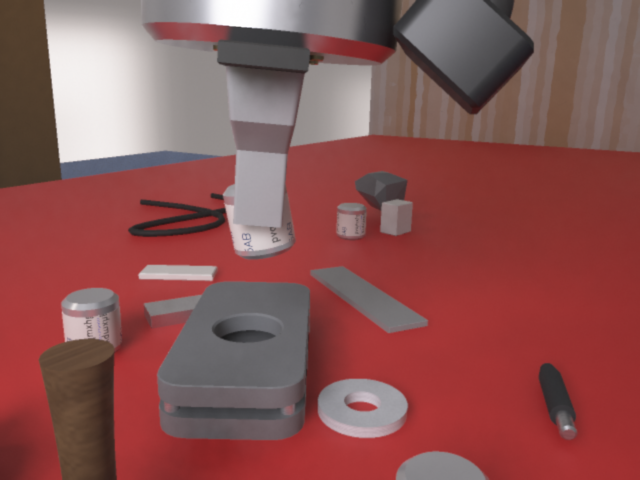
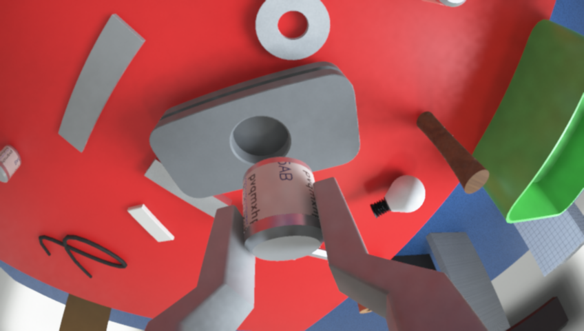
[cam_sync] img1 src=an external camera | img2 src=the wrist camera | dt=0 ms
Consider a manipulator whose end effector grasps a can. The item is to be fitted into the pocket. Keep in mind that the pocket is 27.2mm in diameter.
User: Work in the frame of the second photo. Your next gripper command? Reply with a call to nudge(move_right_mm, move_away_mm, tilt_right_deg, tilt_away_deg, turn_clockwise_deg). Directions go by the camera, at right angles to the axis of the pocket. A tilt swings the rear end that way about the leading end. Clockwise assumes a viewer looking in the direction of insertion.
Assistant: nudge(-6.3, 10.7, -3, -10, 0)

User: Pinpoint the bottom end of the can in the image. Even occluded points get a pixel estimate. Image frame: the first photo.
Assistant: (266, 251)

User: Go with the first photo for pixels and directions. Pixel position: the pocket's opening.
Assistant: (248, 326)

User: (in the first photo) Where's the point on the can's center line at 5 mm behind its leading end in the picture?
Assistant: (264, 238)

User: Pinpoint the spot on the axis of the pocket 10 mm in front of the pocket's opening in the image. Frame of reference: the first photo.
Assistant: (247, 303)

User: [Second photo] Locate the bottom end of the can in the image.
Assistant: (277, 175)

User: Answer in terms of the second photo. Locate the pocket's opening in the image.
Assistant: (260, 142)

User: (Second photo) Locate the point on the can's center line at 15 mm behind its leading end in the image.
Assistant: (282, 216)

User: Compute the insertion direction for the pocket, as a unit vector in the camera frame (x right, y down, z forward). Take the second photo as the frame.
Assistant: [-0.09, -0.64, 0.76]

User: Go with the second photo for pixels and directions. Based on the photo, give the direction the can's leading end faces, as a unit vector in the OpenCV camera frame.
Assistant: [-0.13, -0.76, 0.63]

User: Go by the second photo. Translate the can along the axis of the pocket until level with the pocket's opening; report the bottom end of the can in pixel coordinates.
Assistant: (274, 122)

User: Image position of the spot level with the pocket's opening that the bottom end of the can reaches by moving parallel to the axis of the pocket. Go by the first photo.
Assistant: (266, 337)

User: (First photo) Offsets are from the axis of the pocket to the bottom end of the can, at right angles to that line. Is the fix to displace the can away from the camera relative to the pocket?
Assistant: Yes

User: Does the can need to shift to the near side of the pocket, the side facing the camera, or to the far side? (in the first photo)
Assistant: far
